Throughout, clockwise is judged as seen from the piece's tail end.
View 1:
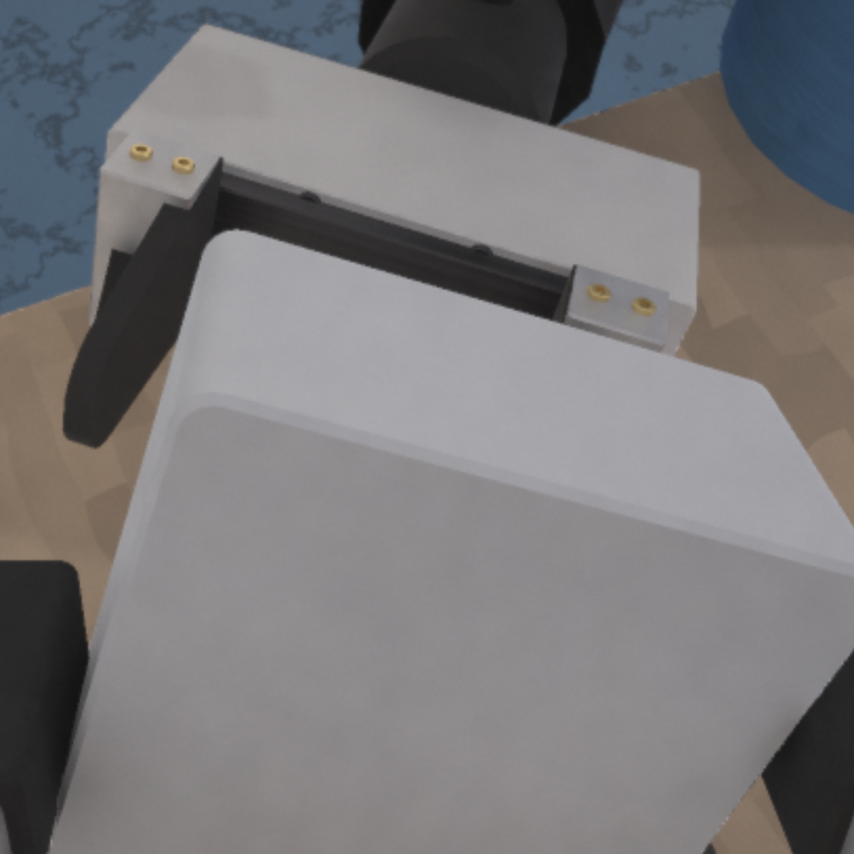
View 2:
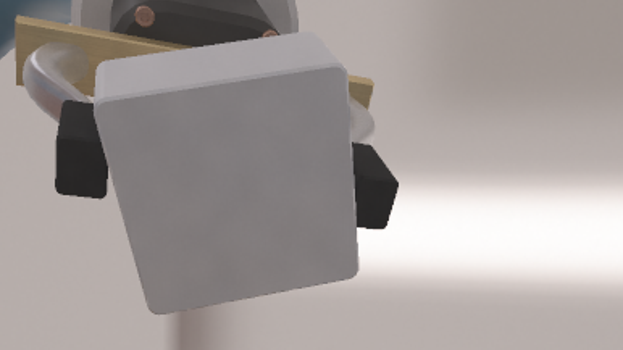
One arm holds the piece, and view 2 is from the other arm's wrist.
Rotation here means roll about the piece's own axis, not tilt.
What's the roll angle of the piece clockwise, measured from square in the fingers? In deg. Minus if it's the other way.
18
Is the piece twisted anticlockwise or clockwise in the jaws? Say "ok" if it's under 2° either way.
Clockwise
